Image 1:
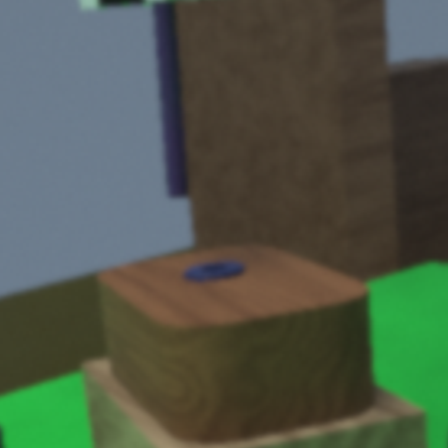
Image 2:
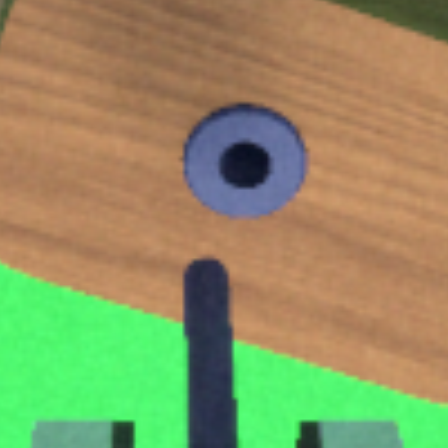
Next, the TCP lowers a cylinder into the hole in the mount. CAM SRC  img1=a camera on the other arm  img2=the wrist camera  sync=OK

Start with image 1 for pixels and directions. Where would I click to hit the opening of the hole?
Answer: [214, 268]

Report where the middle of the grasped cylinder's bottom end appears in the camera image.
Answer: [178, 197]

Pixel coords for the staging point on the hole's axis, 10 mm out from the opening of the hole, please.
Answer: [209, 220]

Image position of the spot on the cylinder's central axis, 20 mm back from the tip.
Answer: [170, 97]

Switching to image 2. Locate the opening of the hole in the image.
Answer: [245, 165]

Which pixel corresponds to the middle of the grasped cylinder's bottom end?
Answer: [206, 275]

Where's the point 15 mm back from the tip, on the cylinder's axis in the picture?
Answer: [209, 352]

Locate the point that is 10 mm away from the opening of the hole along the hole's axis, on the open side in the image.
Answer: [246, 211]

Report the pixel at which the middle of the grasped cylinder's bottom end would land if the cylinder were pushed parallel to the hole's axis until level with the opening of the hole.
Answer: [205, 201]

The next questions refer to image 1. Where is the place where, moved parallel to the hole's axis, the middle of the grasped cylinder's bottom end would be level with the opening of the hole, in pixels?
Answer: [186, 270]

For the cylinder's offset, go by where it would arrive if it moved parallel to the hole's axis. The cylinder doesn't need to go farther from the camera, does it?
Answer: No, it doesn't.

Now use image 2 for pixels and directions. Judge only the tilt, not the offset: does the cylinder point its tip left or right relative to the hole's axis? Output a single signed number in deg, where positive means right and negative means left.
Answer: -1

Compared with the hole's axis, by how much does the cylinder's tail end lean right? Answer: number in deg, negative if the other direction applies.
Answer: 1
